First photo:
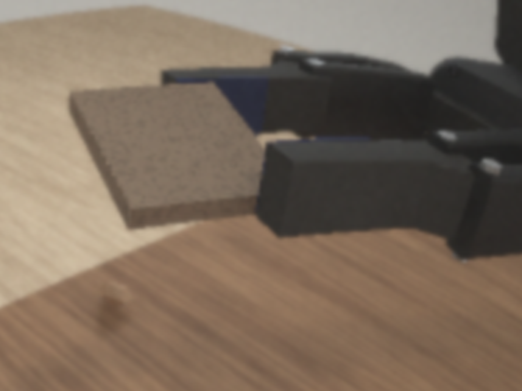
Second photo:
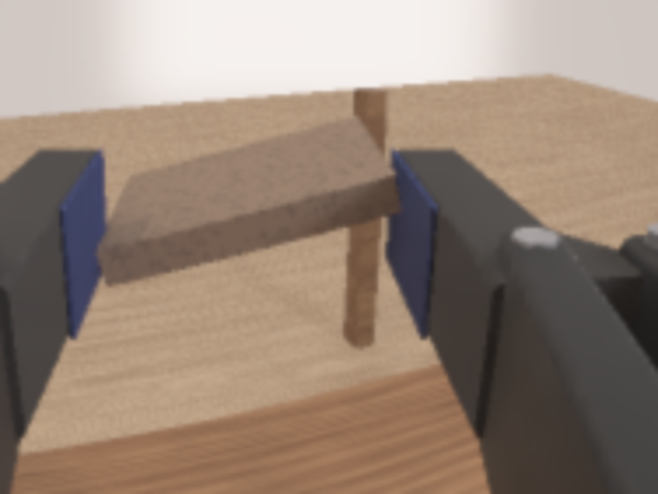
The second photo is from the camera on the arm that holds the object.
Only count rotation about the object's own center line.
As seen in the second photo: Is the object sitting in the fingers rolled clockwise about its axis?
no

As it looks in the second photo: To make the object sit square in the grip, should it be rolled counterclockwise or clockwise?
clockwise

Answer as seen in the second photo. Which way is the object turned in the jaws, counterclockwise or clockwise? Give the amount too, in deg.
counterclockwise, 15°
